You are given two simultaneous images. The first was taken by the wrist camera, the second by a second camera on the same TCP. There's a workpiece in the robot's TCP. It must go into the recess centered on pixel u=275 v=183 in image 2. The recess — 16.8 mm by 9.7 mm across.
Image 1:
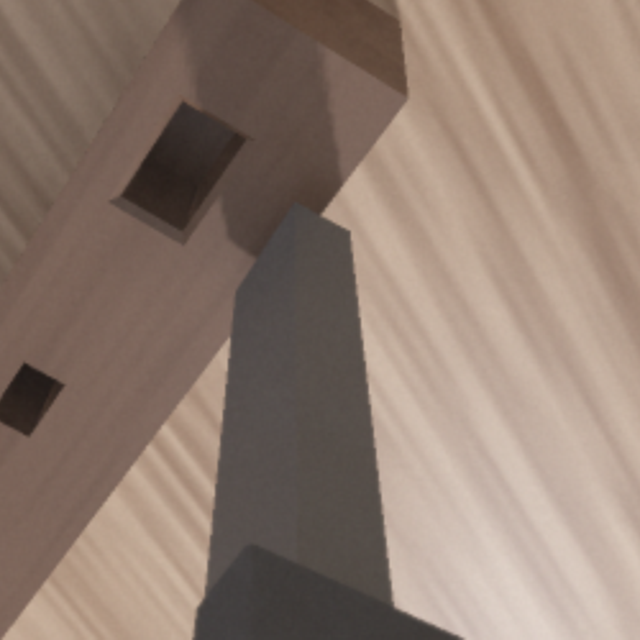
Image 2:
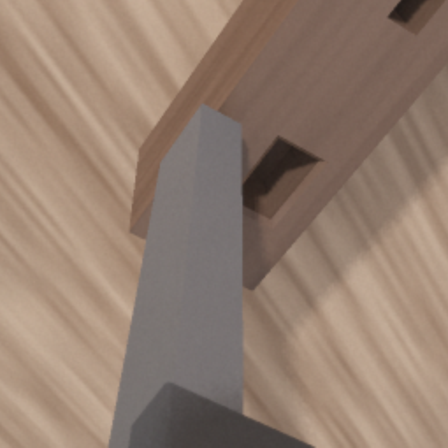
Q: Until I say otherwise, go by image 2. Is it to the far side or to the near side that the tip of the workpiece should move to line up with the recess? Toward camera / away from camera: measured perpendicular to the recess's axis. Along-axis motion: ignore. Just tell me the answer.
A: Far side
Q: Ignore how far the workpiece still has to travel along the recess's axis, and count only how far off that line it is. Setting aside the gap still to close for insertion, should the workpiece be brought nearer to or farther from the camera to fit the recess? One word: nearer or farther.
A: farther
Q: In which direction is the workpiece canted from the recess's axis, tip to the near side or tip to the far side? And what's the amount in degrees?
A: 1° to the near side
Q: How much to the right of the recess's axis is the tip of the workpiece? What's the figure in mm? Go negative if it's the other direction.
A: -13.1
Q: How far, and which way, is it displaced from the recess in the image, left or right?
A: 13.1 mm left
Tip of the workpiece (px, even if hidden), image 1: x=292, y=257
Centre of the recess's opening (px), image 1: x=180, y=172
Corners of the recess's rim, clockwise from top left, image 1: x=180, y=104, x=245, y=143, x=180, y=236, x=117, y=199
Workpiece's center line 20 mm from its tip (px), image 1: x=292, y=354
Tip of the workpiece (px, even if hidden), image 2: x=200, y=140
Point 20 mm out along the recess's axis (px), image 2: x=290, y=256
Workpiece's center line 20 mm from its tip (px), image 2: x=193, y=213
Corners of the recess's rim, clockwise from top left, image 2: x=279, y=141, x=320, y=163, x=271, y=223, x=231, y=202
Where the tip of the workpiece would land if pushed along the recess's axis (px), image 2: x=200, y=135
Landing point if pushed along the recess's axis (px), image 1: x=293, y=250
